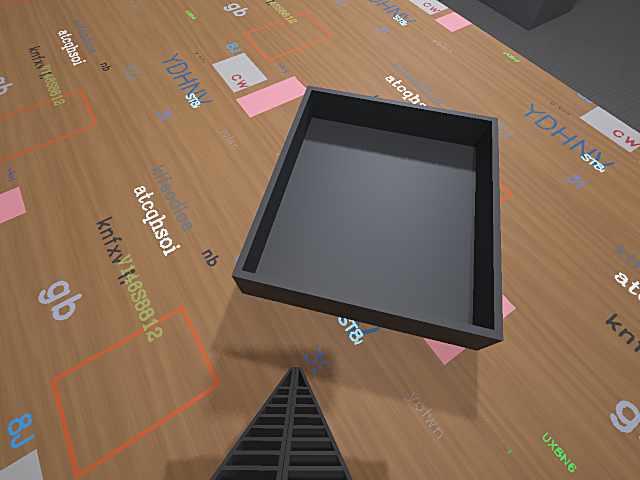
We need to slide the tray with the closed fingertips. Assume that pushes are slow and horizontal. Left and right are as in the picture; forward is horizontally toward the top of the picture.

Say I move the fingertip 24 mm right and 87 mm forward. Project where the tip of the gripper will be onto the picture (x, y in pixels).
[339, 226]

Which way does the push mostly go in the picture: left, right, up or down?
up

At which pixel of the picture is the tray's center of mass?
[378, 204]

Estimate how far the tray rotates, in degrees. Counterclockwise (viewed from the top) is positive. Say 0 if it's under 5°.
-10

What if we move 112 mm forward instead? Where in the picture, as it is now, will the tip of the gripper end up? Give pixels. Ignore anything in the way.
[301, 193]

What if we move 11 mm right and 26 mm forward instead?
[318, 323]

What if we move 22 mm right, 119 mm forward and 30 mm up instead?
[338, 153]
